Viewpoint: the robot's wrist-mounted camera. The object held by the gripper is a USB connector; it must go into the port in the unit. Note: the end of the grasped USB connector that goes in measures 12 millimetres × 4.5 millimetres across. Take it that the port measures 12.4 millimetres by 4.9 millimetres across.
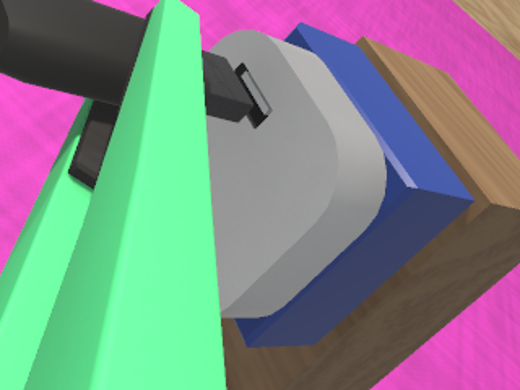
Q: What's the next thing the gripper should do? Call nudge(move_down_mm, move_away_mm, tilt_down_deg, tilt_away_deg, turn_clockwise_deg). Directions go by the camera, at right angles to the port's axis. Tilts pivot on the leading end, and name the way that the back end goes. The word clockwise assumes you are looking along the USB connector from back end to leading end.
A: nudge(0.0, 0.1, 0, 0, 0)
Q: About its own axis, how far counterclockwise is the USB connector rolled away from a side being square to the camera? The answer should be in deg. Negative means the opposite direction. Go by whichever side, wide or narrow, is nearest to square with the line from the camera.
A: -34
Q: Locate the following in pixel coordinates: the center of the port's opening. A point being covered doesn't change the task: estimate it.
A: [248, 94]
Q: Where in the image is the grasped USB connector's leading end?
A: [232, 90]
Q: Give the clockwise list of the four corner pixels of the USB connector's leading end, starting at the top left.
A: [226, 57], [255, 106], [238, 124], [211, 74]
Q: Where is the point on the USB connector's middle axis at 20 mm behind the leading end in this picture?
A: [146, 64]
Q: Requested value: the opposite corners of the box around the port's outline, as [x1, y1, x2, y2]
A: [225, 61, 273, 130]
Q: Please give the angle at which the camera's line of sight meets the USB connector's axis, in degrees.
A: 44
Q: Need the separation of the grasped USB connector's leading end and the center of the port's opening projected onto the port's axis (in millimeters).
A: 4.4
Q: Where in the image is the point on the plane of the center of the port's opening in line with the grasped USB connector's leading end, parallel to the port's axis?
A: [249, 94]
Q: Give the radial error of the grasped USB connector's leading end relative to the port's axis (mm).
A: 0.1
